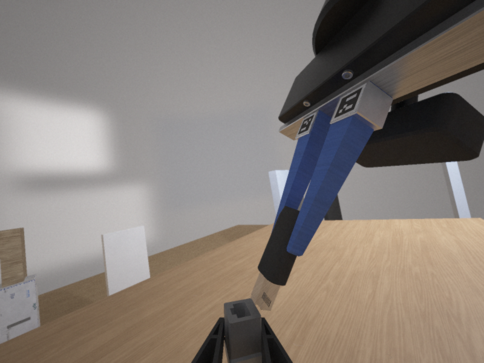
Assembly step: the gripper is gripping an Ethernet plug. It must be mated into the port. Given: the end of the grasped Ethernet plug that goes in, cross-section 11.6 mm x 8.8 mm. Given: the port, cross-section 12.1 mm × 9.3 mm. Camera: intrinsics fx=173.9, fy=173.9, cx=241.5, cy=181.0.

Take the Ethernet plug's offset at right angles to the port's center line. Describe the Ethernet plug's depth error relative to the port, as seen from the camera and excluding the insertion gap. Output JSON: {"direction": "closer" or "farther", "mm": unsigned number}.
{"direction": "farther", "mm": 2.1}

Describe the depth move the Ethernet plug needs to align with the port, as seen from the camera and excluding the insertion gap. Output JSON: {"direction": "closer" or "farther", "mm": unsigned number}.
{"direction": "closer", "mm": 2.1}

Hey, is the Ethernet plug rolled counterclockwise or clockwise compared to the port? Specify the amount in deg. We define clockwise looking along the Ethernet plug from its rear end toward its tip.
counterclockwise, 10°

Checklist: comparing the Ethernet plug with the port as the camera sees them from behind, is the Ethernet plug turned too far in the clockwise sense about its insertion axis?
No

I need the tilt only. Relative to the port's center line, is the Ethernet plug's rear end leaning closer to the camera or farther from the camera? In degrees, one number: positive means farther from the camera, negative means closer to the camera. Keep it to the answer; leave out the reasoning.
1

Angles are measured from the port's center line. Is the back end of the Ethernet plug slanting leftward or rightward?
It slants rightward.

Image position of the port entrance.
(241, 309)

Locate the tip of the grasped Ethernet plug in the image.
(260, 302)

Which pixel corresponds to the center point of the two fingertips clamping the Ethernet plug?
(283, 246)

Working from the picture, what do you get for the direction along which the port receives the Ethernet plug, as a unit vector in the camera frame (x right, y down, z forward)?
[0.03, 1.00, -0.09]

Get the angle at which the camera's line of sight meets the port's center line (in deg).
59°

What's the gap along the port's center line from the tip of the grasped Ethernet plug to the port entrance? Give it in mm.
2.3 mm

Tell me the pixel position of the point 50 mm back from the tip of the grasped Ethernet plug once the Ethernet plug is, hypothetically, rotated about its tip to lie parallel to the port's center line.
(257, 210)

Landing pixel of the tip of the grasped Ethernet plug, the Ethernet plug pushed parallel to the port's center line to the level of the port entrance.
(260, 306)
